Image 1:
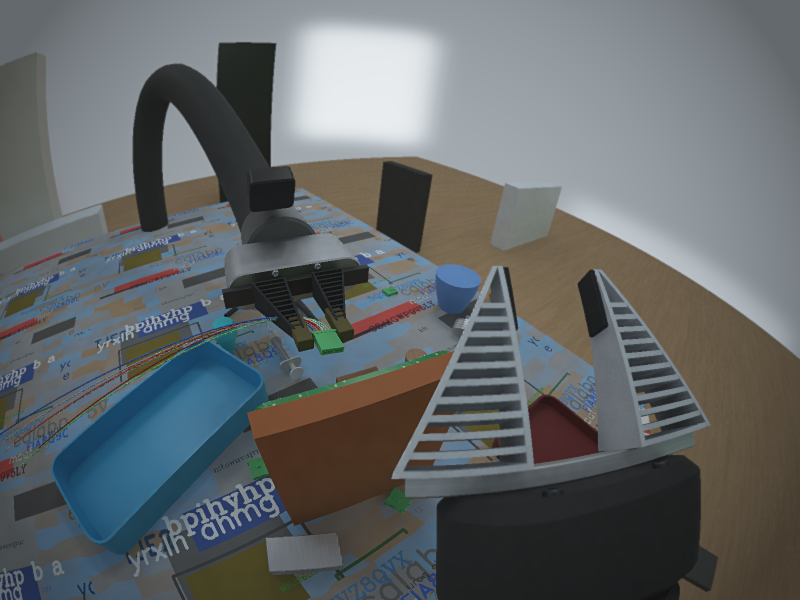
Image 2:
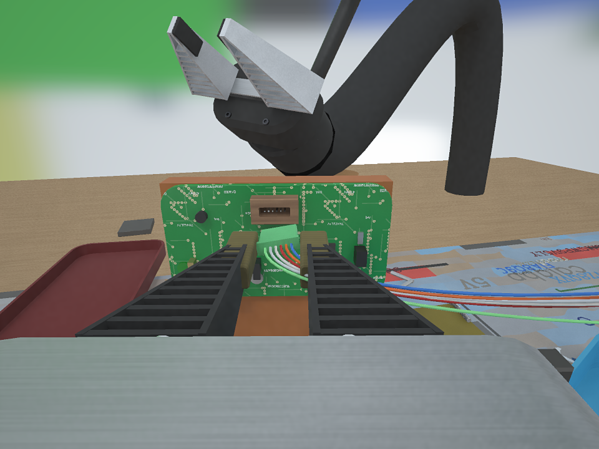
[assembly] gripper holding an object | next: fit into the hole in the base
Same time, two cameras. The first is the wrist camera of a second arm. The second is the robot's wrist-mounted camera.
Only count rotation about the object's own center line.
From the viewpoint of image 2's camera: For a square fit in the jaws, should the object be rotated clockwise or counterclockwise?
clockwise

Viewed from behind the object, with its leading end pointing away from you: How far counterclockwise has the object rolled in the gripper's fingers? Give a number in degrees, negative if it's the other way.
9

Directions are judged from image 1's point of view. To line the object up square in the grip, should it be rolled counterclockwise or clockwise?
counterclockwise

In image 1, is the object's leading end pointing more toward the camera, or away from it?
toward

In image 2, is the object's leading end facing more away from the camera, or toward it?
away
